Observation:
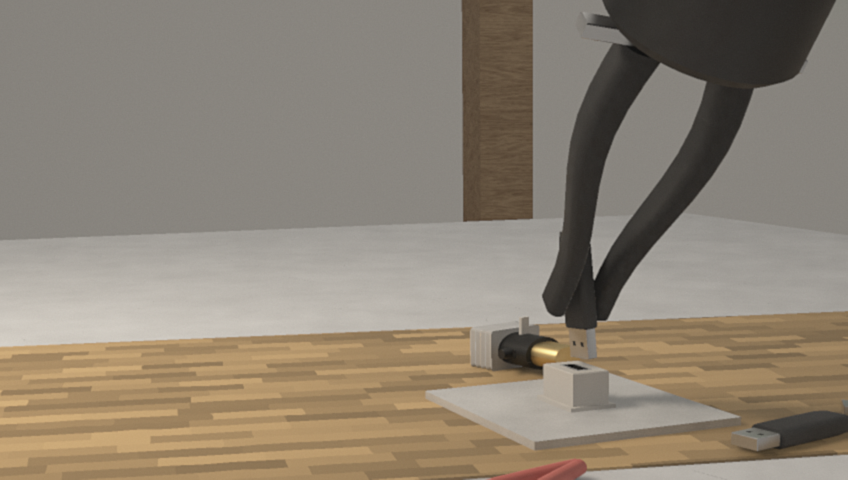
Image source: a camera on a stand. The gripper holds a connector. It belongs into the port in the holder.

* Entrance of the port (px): [575, 367]
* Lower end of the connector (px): [583, 357]
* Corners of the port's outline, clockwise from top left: [562, 364], [573, 363], [589, 369], [578, 370]
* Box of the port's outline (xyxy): [562, 363, 589, 370]
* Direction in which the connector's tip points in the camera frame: [0.09, 0.99, 0.07]
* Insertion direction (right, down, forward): [0.01, 1.00, 0.10]
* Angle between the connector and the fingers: 38 degrees
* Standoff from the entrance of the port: 3.3 mm
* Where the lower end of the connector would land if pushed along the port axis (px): [583, 365]
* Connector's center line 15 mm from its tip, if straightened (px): [584, 319]
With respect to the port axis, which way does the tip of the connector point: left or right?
Right
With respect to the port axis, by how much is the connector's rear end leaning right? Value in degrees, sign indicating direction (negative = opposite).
-5
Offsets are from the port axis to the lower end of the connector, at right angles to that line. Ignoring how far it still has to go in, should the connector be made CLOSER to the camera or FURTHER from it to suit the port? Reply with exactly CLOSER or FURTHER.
CLOSER
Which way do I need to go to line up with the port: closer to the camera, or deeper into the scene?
Closer to the camera.
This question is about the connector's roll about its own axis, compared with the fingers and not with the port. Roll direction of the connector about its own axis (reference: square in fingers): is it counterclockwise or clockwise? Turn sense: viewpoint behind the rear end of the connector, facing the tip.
Counterclockwise
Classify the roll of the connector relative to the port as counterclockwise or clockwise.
Counterclockwise
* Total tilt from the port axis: 5 degrees
